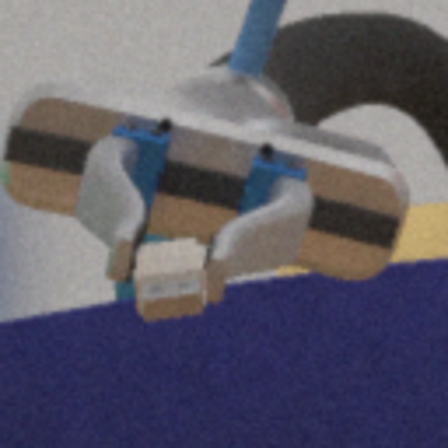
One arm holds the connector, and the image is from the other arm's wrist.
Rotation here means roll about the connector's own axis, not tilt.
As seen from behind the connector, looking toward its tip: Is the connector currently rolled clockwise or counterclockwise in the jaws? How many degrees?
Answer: 18° clockwise

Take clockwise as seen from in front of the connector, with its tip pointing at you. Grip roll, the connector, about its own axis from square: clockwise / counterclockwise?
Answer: Counterclockwise

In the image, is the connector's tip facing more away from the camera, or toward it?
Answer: Toward
